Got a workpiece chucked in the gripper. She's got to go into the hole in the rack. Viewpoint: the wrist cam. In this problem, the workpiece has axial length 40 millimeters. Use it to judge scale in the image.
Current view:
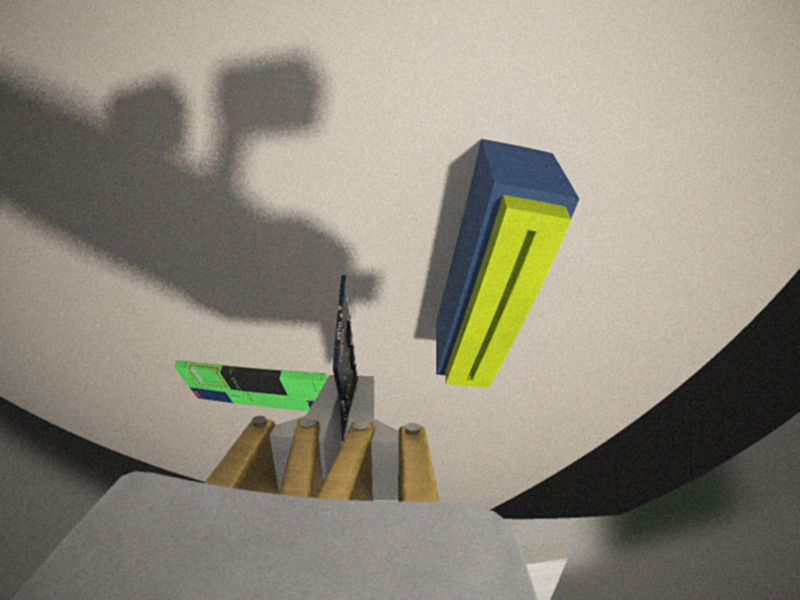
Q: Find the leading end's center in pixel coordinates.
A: (353,354)
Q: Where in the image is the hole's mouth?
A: (495,321)
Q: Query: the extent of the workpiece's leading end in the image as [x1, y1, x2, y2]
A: [341, 279, 361, 404]
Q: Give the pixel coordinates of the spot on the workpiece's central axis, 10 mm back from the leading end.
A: (352,373)
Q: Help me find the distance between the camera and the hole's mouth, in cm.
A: 16.7 cm
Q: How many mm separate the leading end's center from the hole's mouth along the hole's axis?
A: 9.3 mm
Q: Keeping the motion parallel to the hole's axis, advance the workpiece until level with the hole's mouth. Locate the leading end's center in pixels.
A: (356,338)
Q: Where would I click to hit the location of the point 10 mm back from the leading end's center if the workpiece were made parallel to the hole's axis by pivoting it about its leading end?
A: (350,373)
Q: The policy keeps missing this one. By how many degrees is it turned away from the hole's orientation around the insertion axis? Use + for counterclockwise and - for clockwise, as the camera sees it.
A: 5°
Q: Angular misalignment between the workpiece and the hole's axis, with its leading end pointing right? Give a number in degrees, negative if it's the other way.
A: -6
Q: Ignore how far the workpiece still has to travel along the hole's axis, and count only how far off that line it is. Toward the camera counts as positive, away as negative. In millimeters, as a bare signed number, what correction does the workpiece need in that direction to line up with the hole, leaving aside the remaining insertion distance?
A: 13.7
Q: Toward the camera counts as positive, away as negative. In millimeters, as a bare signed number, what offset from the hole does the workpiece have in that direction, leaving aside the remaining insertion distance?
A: -13.7
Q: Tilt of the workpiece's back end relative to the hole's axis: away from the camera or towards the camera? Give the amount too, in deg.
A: 0°
